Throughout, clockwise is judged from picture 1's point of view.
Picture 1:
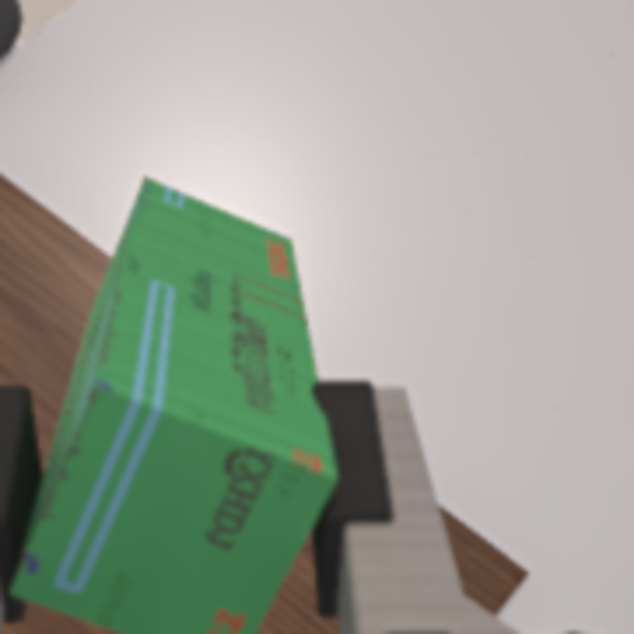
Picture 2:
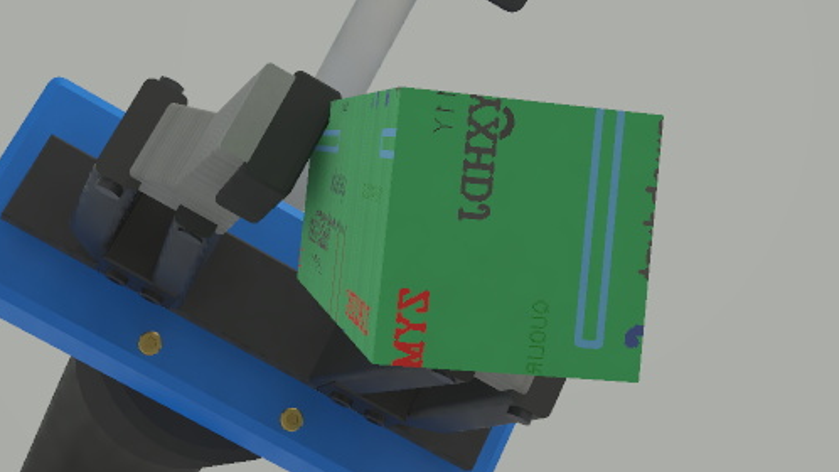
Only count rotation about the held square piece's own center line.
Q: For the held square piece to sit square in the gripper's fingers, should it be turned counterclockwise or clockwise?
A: counterclockwise
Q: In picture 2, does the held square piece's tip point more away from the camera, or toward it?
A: toward
